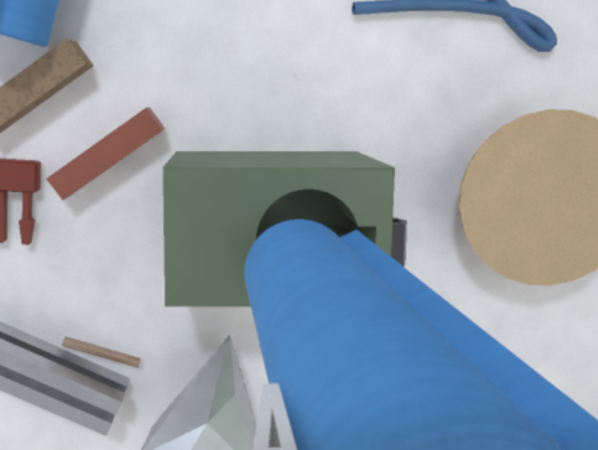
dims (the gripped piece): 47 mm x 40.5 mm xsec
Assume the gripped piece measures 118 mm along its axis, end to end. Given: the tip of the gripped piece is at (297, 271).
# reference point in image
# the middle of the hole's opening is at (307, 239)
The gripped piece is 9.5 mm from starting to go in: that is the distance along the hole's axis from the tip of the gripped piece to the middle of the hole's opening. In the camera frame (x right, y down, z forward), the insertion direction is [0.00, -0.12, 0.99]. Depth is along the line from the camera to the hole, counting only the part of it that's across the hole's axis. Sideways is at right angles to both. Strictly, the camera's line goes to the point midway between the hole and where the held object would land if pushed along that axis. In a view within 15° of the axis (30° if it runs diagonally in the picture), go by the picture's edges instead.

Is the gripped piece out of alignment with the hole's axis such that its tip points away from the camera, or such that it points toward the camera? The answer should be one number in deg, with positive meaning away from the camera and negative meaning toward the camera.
1
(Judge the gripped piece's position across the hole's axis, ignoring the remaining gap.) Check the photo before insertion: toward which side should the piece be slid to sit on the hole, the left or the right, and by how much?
The right, 9.1 mm
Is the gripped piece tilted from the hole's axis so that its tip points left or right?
Left
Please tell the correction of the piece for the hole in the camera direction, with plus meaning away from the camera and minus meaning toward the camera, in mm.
-5.8 mm
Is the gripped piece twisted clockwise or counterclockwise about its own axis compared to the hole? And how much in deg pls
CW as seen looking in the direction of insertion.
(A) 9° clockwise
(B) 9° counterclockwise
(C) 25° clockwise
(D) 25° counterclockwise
D
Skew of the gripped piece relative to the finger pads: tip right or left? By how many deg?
Left, 2°
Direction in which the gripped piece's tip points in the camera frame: [-0.04, -0.09, 1.00]
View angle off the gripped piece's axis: 22°
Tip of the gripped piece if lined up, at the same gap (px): (312, 247)
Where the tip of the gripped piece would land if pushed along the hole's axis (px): (293, 262)
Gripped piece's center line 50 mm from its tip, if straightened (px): (325, 338)
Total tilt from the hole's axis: 3°
